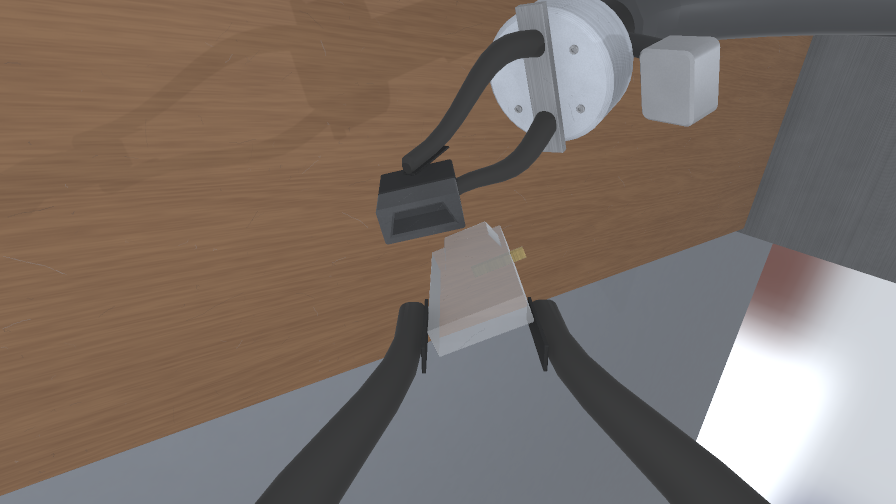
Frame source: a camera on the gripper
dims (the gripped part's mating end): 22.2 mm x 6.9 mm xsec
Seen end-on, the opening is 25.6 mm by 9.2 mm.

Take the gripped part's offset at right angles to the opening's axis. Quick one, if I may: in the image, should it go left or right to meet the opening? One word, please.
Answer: left
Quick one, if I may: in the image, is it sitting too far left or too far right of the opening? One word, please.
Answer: right
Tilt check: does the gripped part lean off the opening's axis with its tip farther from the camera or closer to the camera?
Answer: Farther
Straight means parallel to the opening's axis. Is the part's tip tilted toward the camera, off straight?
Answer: No.
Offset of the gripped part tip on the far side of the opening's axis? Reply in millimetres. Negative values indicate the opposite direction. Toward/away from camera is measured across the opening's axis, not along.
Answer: 8.7
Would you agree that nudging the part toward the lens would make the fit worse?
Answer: No
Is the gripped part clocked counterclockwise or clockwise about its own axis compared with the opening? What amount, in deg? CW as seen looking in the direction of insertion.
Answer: 10.6° counterclockwise
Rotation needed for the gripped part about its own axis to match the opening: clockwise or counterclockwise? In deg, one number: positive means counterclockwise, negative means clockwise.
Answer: -10.6
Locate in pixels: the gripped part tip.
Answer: (468, 236)
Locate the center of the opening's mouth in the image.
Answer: (421, 219)
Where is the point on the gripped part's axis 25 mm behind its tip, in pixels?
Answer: (471, 259)
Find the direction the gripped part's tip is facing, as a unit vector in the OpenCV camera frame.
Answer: [-0.01, -0.34, 0.94]
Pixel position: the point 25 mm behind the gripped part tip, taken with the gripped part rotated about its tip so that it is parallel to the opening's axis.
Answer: (474, 271)
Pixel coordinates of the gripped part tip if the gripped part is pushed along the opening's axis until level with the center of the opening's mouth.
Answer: (467, 233)
